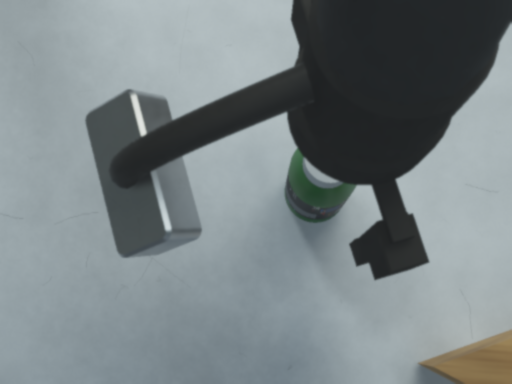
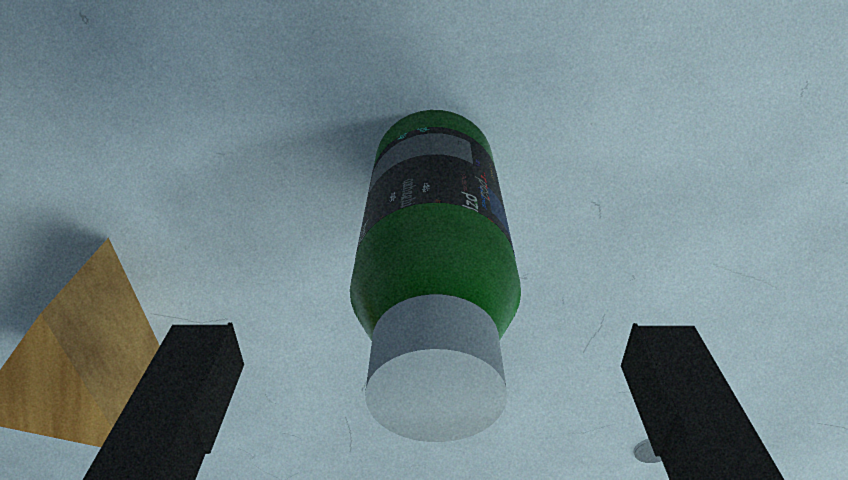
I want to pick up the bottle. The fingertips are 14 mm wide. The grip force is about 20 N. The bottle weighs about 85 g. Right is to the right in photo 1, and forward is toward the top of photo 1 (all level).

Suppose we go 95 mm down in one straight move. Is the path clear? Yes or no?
No
